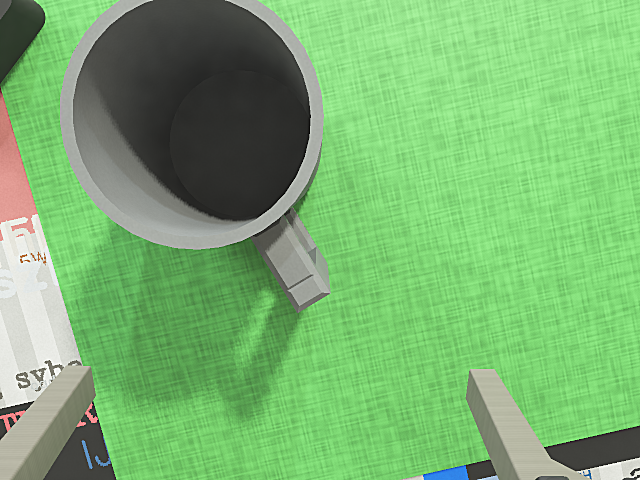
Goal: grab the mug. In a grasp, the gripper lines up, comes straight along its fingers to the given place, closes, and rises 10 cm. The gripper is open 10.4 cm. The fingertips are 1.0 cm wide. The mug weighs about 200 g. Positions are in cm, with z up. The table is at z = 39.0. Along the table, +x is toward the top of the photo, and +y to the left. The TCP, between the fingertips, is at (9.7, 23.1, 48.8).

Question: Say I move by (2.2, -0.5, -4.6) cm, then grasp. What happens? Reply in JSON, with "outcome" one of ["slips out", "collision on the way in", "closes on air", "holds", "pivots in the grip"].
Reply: {"outcome": "holds"}

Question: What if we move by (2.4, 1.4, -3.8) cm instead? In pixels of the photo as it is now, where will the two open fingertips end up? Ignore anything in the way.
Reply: (96, 272) and (397, 274)
